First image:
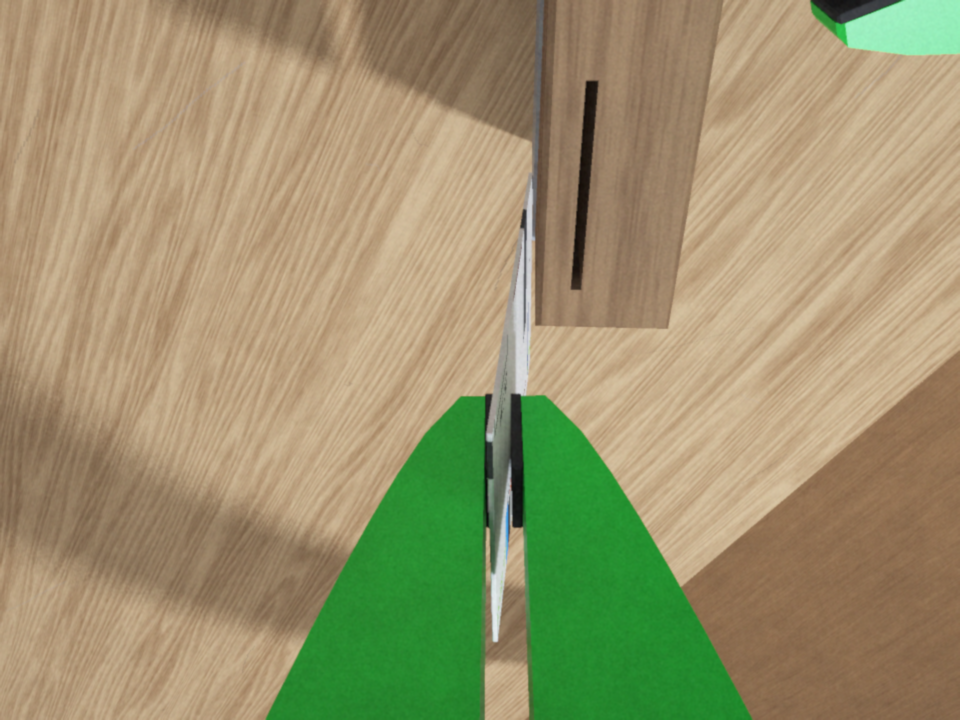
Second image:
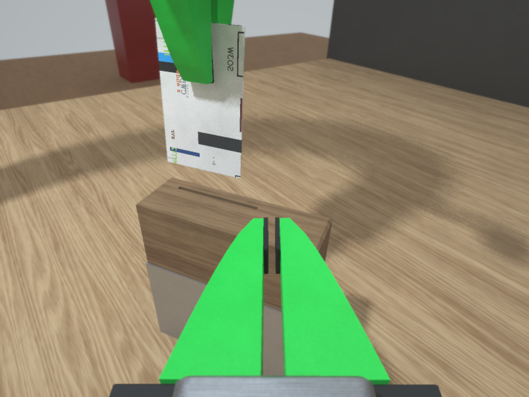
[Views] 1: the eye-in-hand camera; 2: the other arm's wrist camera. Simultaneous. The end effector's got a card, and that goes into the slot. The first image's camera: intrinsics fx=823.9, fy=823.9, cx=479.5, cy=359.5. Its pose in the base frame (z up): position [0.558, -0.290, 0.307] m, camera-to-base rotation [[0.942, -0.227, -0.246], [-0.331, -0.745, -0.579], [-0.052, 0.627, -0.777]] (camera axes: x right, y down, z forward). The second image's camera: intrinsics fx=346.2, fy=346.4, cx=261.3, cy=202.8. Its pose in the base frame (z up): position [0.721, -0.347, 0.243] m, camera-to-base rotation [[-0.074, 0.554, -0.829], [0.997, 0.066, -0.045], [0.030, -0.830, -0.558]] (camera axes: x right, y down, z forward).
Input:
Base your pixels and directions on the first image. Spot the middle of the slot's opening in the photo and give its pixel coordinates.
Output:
[583, 194]

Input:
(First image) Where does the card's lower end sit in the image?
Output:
[529, 272]

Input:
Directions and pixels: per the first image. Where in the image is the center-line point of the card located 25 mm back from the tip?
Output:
[521, 332]

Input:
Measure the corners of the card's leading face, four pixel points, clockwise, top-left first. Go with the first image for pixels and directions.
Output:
[528, 177], [532, 177], [530, 353], [526, 353]

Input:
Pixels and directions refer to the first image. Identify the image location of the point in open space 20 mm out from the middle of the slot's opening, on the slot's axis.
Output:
[587, 236]

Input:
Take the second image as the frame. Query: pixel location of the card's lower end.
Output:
[203, 169]

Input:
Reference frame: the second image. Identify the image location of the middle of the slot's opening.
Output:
[216, 197]

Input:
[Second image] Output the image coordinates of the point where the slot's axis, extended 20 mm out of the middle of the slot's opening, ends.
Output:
[215, 169]

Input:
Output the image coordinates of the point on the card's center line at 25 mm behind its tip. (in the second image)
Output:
[201, 132]

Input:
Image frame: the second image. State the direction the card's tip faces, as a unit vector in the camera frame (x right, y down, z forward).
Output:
[-0.06, 0.86, 0.50]

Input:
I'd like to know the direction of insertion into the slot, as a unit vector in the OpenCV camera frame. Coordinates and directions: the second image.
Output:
[-0.03, 0.83, 0.56]

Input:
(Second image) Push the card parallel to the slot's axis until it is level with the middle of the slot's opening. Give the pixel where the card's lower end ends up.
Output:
[203, 182]

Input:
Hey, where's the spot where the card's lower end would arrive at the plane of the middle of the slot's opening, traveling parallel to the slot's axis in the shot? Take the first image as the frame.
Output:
[529, 252]

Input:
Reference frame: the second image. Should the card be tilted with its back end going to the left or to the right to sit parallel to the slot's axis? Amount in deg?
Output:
2.0 degrees left

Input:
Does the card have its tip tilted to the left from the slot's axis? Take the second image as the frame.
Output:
yes

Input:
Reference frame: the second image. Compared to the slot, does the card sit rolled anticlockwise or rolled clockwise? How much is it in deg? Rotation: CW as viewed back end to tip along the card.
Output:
1.1 degrees anticlockwise

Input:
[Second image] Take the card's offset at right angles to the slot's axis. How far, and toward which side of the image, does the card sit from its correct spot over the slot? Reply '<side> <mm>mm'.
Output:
left 7.5mm

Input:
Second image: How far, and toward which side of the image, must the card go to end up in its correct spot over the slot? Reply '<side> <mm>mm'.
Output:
right 7.5mm

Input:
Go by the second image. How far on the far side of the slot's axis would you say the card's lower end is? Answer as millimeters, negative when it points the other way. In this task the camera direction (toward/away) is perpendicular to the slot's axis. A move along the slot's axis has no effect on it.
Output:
19.5

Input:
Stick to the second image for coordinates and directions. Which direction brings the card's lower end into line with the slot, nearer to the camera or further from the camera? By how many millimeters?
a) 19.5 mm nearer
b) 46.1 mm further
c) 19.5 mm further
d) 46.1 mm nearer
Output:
a

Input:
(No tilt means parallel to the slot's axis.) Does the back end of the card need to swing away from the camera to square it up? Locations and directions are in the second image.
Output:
No

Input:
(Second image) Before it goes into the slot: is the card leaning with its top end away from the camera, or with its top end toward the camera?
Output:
away
